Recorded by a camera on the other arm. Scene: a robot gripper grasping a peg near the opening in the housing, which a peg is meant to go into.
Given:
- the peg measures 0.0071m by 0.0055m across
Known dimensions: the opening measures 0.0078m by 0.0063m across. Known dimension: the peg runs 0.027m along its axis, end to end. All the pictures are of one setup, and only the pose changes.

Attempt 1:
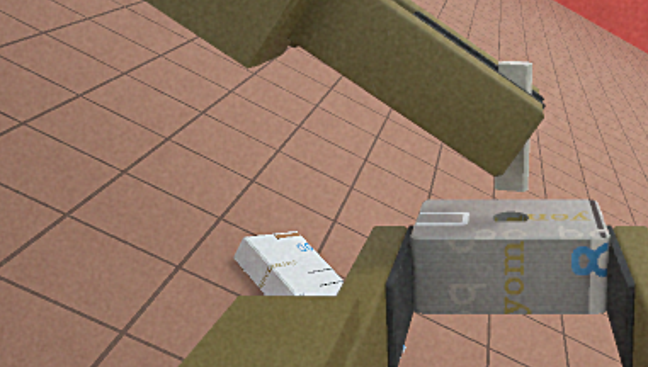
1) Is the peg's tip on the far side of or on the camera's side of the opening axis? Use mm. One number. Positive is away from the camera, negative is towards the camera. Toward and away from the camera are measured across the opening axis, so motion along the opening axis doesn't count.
0.0
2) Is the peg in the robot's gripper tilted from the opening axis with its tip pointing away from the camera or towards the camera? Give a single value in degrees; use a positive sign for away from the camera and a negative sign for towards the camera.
-1
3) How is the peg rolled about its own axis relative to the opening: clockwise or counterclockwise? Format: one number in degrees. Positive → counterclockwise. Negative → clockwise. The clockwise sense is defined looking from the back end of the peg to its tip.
-13
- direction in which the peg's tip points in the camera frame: [-0.03, 0.98, 0.19]
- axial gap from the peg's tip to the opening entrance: 6.6 mm

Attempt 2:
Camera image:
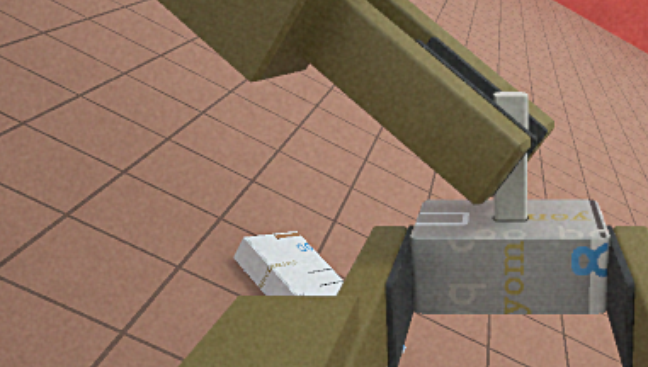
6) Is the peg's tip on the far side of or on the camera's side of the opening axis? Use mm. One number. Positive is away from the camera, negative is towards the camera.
0.0
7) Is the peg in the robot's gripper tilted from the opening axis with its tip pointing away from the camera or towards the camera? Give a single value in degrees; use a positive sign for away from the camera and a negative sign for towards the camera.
0
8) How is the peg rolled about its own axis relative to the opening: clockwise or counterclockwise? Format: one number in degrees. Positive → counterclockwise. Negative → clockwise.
0
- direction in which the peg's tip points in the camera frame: [0.00, 0.98, 0.21]
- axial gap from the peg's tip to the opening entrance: 0.2 mm

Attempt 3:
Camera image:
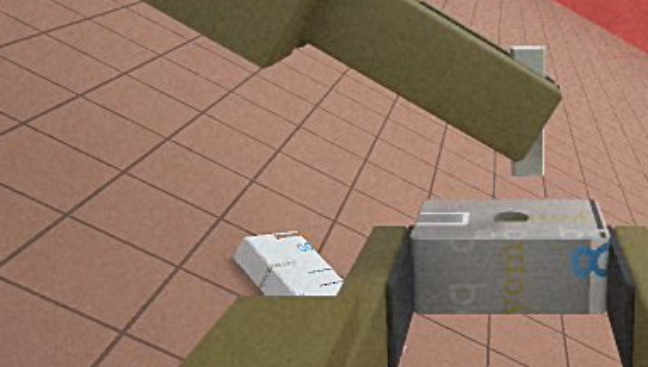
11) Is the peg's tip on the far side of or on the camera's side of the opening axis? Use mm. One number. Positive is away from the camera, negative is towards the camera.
0.1
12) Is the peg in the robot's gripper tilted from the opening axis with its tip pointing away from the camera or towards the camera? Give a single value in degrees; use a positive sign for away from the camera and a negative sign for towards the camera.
0
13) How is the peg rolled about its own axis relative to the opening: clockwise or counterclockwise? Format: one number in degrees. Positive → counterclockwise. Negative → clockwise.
4
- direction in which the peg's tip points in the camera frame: [0.00, 0.98, 0.22]
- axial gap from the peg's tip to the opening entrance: 9.9 mm

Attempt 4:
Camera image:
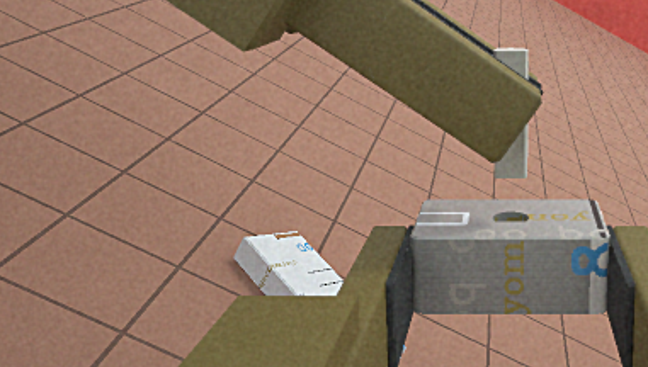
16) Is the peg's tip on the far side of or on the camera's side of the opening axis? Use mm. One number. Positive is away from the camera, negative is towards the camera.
0.0
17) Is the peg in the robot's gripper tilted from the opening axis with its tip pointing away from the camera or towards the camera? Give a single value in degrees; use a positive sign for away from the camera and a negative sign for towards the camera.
0
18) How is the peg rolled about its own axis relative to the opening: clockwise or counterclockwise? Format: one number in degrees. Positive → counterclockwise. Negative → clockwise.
0
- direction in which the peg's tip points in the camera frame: [0.00, 0.98, 0.22]
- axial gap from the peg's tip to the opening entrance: 9.3 mm

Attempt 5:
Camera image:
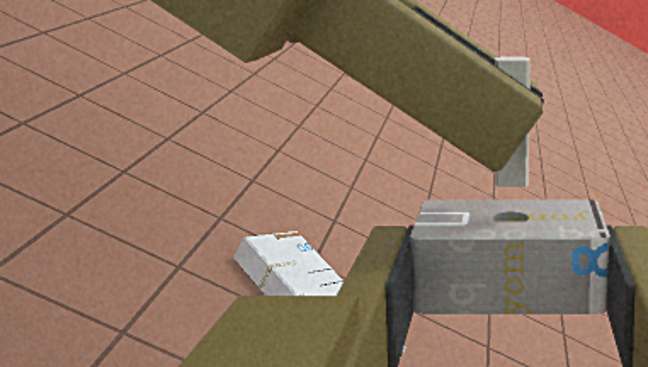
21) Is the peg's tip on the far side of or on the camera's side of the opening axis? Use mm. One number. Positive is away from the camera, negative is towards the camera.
0.0
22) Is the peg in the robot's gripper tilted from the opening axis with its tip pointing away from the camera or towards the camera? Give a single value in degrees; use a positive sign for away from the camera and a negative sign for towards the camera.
0
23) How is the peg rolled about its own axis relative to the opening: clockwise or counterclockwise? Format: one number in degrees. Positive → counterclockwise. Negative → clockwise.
0
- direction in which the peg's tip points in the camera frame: [0.00, 0.98, 0.22]
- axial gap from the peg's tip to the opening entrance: 7.5 mm

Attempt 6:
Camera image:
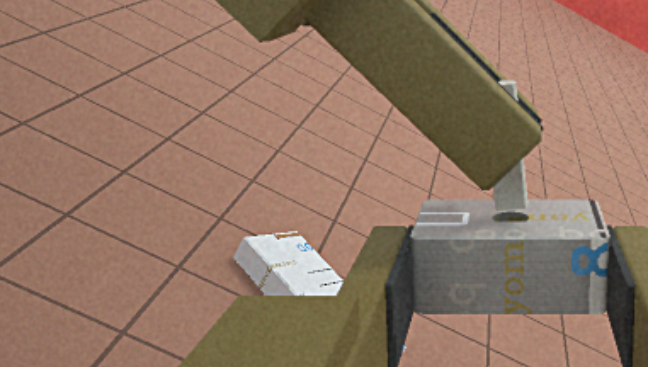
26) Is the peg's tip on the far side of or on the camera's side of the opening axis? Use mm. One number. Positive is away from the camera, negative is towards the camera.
-0.1
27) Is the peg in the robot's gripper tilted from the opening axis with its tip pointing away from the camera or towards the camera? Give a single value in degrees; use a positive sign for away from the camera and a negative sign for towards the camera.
-1
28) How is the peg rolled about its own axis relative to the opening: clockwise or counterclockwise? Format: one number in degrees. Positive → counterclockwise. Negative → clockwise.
0
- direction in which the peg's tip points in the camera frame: [0.10, 0.97, 0.20]
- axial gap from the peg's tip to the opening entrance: 2.5 mm

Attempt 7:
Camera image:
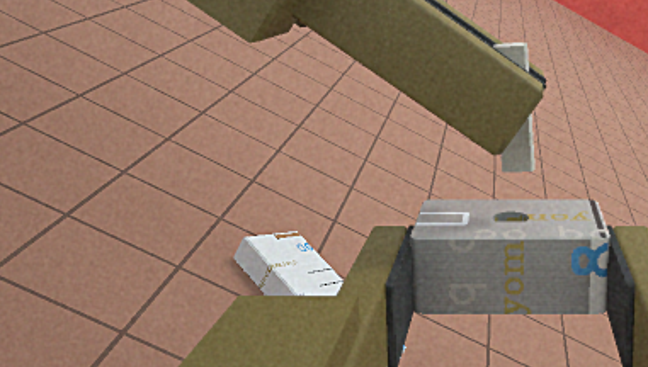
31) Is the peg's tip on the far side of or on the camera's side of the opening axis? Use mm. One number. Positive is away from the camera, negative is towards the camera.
1.8
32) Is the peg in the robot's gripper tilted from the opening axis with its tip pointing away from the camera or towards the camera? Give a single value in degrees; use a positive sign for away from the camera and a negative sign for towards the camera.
0
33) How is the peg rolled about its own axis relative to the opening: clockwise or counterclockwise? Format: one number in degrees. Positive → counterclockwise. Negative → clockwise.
-3
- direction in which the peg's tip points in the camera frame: [0.07, 0.97, 0.22]
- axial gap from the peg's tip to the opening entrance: 10.2 mm
